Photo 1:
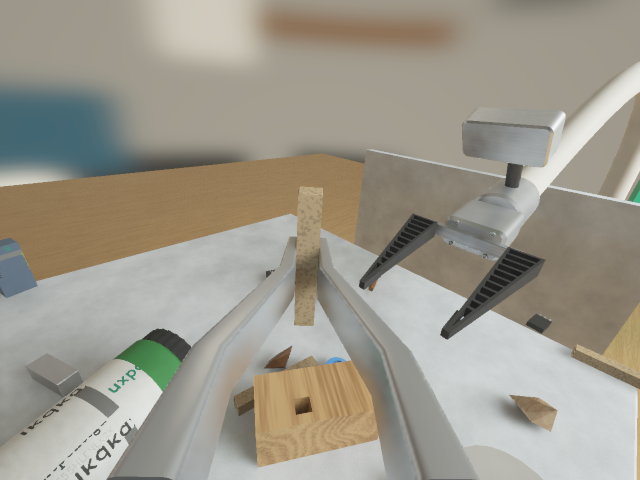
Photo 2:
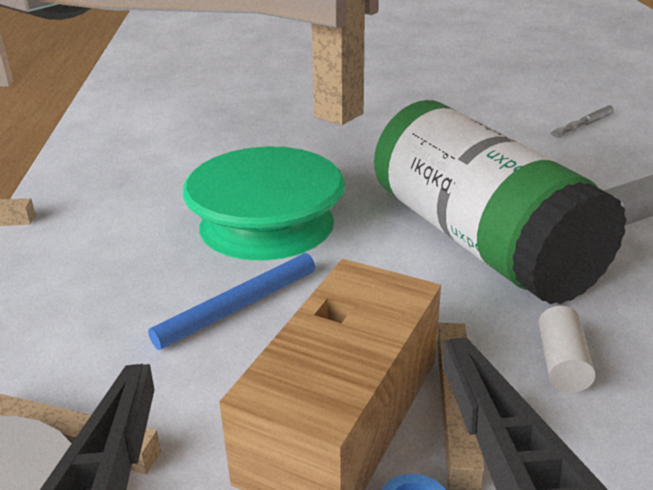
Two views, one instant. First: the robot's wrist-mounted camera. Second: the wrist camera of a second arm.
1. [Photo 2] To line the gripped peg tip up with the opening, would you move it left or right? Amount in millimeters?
left, 2.3 mm
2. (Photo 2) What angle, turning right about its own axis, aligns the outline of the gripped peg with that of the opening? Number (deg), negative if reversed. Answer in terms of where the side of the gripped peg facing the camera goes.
12.3
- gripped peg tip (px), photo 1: [304, 319]
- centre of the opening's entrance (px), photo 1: [302, 405]
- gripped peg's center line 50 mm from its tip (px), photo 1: [308, 236]
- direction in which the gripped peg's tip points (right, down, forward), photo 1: [-0.06, 0.89, 0.44]
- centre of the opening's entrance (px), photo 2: [334, 310]
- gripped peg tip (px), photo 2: [339, 116]
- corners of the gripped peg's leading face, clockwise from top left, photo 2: [314, 117], [336, 106], [363, 114], [342, 125]
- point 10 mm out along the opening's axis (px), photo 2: [333, 287]
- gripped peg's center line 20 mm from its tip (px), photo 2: [338, 48]
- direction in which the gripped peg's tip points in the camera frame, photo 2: [0.02, 0.84, 0.54]
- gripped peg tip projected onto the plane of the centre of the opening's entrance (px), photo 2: [340, 309]
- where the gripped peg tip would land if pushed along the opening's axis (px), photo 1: [299, 403]
